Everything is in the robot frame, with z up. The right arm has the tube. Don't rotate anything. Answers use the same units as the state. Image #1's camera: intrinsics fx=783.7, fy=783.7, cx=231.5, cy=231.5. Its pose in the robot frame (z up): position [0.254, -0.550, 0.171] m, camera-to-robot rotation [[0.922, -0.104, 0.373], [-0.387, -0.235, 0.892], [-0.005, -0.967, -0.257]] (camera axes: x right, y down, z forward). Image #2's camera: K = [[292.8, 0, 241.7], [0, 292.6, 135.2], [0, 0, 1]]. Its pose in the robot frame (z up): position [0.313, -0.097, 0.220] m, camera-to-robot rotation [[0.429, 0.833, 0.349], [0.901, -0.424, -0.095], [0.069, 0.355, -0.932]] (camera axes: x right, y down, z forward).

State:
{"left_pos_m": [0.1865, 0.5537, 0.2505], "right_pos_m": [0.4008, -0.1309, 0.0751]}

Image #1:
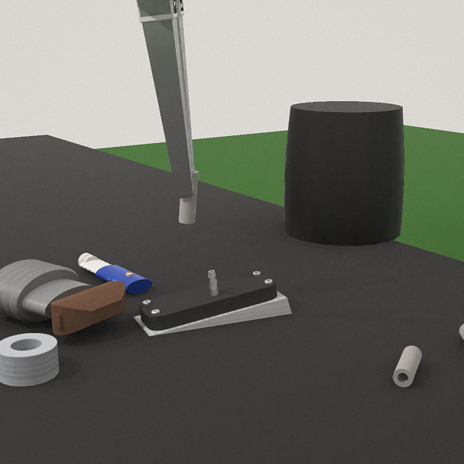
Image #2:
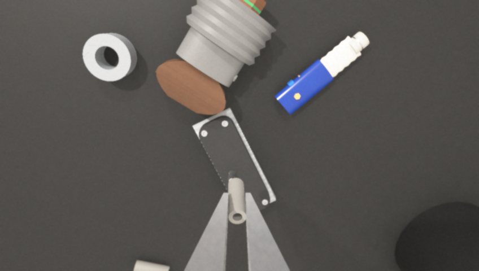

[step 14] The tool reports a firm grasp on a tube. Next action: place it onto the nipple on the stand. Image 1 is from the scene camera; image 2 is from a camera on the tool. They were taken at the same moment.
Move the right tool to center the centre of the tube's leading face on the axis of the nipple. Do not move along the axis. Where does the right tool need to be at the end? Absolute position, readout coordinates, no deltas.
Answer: [0.4091, -0.1387, 0.0761]
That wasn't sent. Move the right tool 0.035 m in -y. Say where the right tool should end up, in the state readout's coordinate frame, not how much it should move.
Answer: [0.4008, -0.1659, 0.0751]
